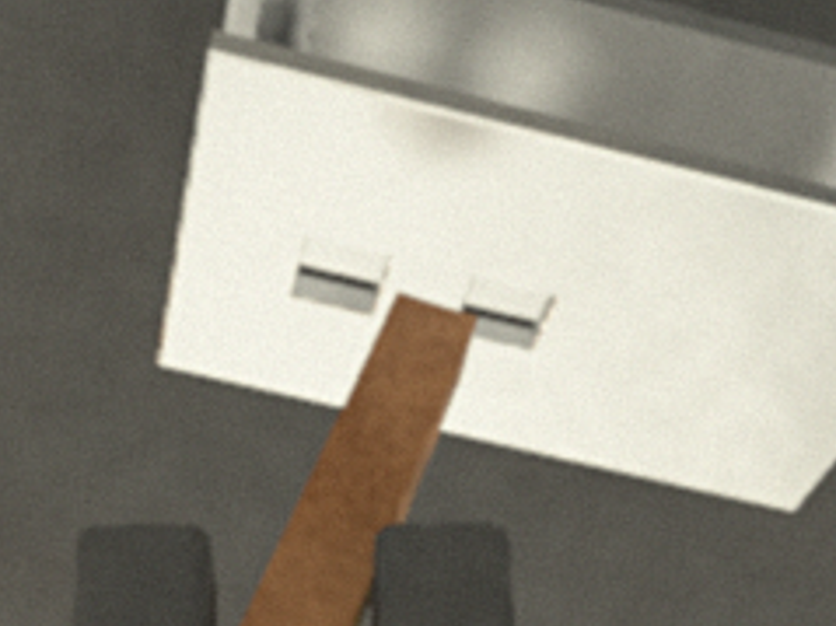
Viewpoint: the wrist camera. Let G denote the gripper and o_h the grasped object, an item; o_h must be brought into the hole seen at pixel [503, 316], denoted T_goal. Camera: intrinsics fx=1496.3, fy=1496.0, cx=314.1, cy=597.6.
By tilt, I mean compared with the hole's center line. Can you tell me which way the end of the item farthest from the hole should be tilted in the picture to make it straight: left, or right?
Right
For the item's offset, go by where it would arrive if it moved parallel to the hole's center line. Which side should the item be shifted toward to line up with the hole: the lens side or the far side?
the far side
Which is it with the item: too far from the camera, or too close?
Too close to the camera, 12 mm.
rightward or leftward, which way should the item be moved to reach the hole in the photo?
rightward
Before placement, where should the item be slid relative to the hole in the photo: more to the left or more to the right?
It should be slid more to the right.
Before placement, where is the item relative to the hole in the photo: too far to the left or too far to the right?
It's too far to the left.
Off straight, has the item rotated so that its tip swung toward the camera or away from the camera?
Away from the camera
